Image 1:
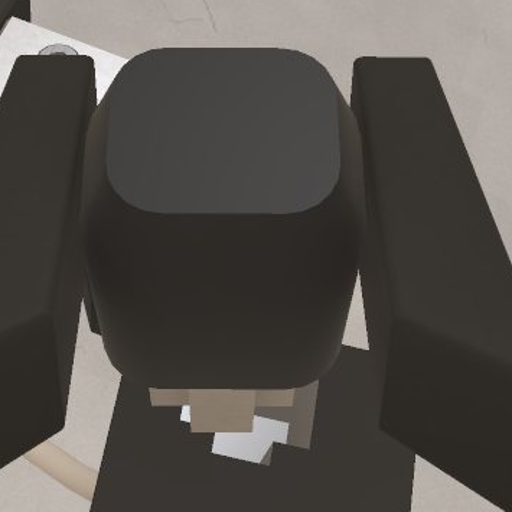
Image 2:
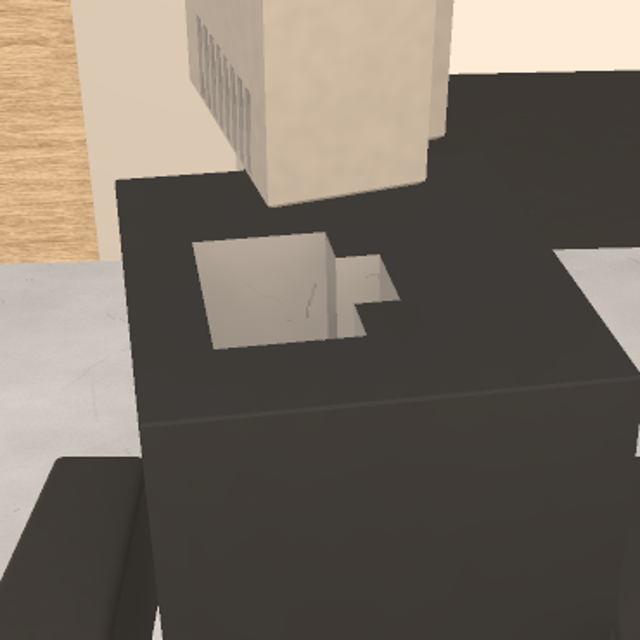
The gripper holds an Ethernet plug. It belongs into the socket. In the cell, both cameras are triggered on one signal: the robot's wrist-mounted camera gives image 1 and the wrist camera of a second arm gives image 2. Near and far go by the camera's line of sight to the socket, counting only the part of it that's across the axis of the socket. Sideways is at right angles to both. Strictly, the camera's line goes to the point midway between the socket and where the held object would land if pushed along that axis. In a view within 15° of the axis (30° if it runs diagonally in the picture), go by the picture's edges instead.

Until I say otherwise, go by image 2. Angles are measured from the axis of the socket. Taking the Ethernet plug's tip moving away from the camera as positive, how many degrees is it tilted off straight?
8°

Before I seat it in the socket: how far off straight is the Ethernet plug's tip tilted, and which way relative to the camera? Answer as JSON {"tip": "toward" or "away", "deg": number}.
{"tip": "away", "deg": 8}

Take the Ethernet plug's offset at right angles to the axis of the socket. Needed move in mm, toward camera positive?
-3.6 mm

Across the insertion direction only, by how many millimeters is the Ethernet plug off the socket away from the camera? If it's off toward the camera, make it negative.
-3.6 mm

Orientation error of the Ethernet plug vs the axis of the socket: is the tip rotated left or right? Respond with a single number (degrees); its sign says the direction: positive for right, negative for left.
-1

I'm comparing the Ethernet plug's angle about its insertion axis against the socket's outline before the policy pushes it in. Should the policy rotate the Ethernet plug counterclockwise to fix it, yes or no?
No.

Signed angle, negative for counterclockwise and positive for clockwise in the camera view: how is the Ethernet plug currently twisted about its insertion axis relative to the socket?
-10°

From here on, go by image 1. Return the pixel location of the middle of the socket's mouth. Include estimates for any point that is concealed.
(251, 397)

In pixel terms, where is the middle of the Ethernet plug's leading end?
(222, 368)

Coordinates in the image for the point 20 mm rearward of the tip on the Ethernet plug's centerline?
(222, 267)

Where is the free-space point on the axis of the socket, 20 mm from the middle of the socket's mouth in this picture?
(292, 316)

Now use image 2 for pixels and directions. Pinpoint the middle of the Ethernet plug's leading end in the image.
(301, 132)

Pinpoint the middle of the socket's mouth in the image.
(273, 286)

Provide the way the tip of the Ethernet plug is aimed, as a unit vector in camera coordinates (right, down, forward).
[-0.02, 0.74, 0.67]

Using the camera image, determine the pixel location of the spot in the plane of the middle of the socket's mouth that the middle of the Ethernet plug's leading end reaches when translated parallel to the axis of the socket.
(307, 318)

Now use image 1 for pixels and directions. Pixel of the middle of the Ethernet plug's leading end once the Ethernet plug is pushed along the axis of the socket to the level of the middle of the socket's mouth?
(208, 400)
